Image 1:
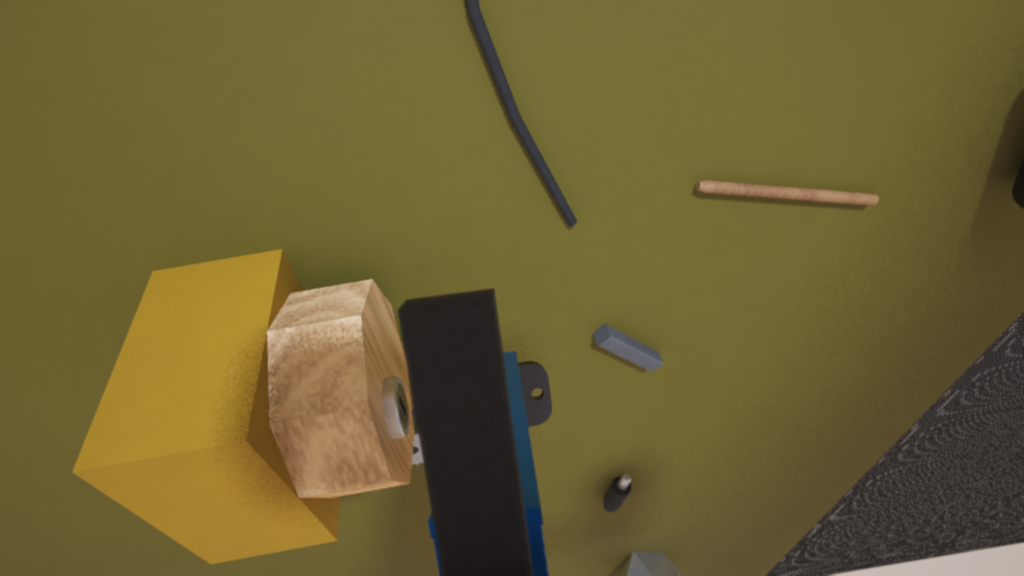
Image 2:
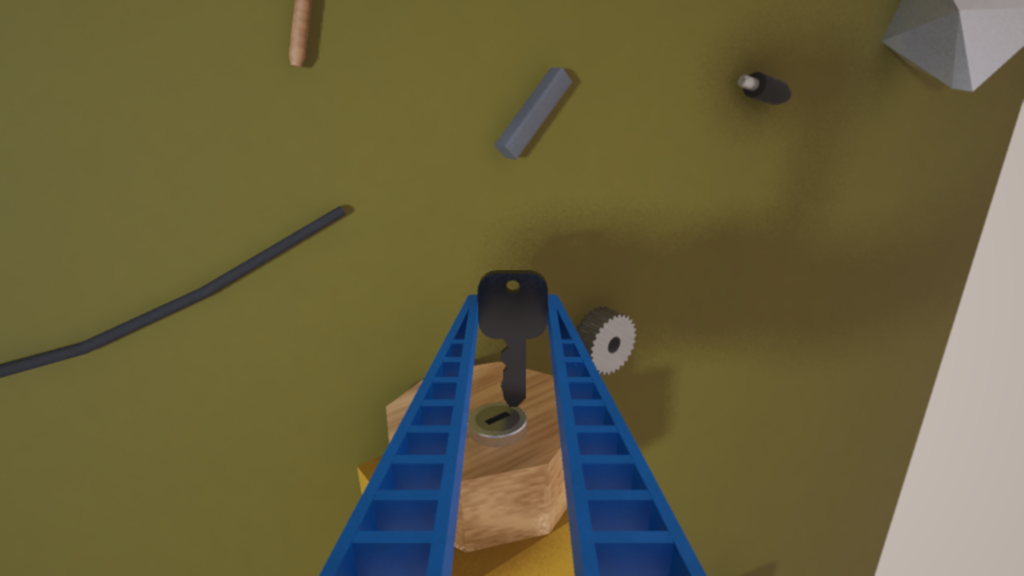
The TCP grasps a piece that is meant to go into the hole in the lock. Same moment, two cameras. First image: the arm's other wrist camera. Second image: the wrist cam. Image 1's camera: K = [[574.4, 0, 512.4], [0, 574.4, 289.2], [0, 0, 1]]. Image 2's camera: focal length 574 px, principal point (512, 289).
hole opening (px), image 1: (402, 405)
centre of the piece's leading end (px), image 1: (412, 414)
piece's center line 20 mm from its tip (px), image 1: (475, 403)
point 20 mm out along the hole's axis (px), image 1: (467, 394)
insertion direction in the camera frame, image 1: [-0.98, 0.17, -0.03]
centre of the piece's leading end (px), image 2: (513, 405)
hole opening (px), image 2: (497, 418)
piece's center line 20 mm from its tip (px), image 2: (513, 347)
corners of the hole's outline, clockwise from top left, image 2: (483, 421), (505, 411), (510, 415), (489, 425)
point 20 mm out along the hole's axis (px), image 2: (494, 361)
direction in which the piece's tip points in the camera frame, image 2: [0.00, 0.95, 0.32]
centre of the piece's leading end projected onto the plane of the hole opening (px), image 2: (513, 409)
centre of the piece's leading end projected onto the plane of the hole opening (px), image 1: (407, 414)
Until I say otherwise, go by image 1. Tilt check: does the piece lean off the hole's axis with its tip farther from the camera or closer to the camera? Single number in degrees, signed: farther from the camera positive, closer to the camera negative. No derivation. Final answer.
-4
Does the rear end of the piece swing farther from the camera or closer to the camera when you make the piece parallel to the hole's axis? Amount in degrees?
4 degrees closer
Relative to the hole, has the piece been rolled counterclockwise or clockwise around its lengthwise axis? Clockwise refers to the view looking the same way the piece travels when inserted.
clockwise
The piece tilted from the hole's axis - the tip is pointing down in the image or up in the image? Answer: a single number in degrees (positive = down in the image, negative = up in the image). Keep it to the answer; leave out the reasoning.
0
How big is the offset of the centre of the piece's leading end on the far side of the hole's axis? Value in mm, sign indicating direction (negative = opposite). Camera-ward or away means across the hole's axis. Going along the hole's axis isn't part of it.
+6.1
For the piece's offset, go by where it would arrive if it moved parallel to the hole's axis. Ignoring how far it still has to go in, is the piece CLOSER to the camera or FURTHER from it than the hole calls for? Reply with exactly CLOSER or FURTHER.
FURTHER
